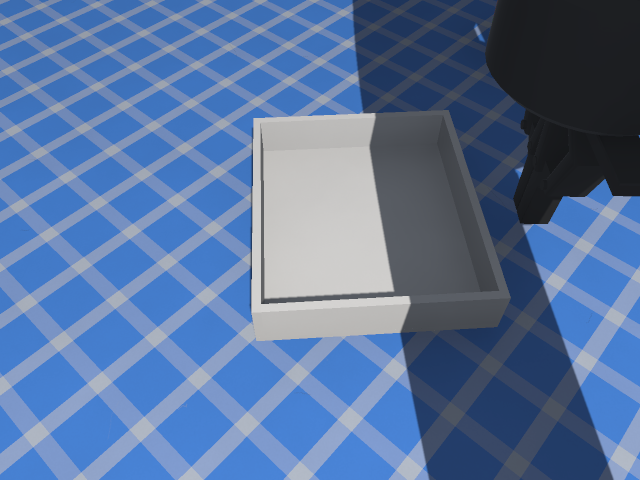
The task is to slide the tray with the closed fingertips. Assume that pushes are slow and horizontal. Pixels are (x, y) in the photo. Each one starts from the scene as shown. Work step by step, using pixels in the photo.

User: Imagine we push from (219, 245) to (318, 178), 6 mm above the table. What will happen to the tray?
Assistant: Center of mass: (362, 218)
Looking along the push, its line passes 38 mm left of the center of mass.
Pushing on the left turns it clockwise.
Answer: It slides, and turns clockwise by about 25° (seen from above).

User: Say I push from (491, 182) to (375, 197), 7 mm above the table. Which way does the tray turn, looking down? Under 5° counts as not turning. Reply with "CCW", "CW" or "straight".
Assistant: Center of mass: (362, 218)
Looking along the push, its line passes 13 mm right of the center of mass.
Pushing on the right turns it counterclockwise.
Answer: CCW
